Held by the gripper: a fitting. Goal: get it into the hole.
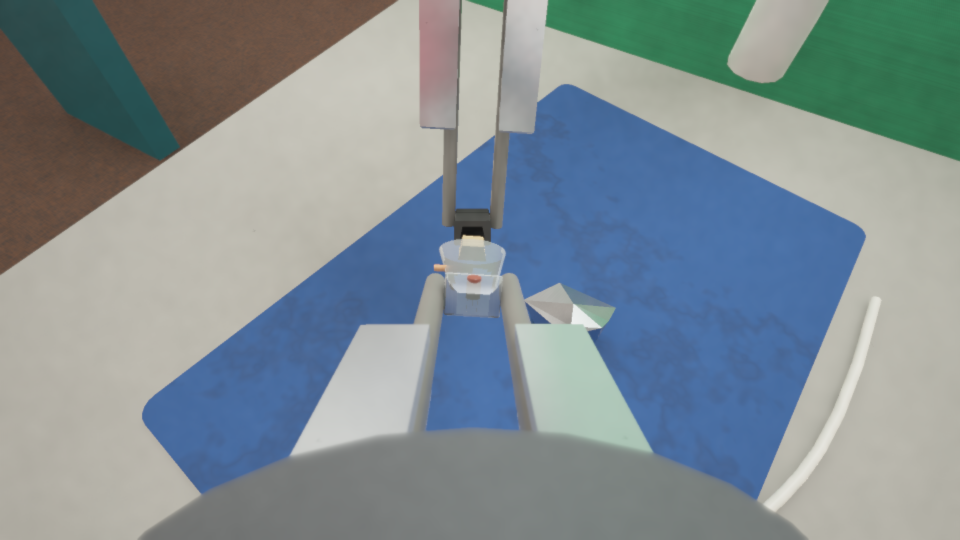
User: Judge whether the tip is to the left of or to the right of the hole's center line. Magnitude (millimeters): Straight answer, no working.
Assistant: 0.0 mm
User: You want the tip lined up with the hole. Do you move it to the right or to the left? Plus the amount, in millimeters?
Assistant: 0.0 mm
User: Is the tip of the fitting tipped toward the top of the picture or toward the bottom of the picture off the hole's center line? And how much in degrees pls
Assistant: 0°
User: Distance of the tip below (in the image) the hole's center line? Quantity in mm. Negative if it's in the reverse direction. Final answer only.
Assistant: 2.7
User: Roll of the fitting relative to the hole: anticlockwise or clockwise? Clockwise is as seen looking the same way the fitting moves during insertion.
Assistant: Clockwise
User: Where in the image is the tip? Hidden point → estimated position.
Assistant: [472, 241]
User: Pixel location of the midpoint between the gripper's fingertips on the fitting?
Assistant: [472, 288]
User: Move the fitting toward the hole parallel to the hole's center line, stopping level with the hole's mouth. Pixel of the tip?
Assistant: [472, 238]
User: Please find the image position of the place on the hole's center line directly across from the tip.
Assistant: [472, 235]
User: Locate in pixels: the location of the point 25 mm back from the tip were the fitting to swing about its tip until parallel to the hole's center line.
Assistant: [472, 255]
